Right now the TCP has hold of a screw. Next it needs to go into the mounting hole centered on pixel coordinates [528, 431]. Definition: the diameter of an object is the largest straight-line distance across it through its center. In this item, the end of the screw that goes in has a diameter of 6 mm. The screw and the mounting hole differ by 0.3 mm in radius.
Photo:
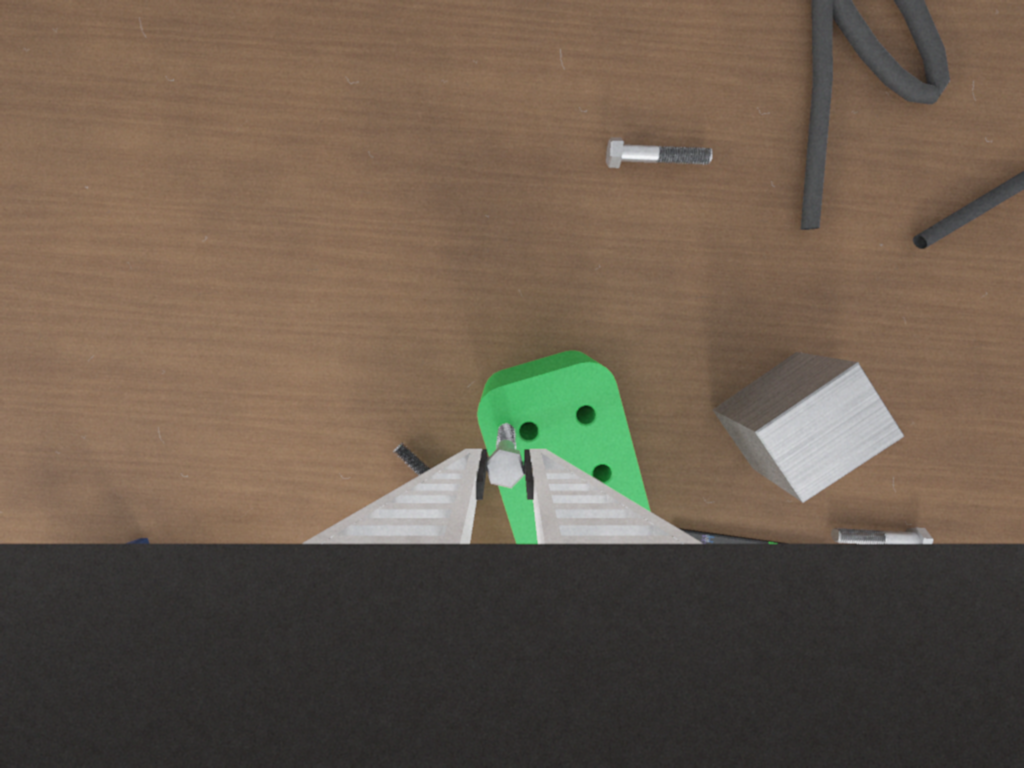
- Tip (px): [506, 431]
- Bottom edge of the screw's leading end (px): [506, 440]
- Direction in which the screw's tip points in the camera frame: [0.00, -0.16, 0.99]
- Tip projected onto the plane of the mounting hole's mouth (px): [506, 431]
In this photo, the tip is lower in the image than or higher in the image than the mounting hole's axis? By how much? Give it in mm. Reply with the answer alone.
0.0 mm
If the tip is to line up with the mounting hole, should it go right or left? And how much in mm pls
Right, 7.5 mm
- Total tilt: 0 degrees
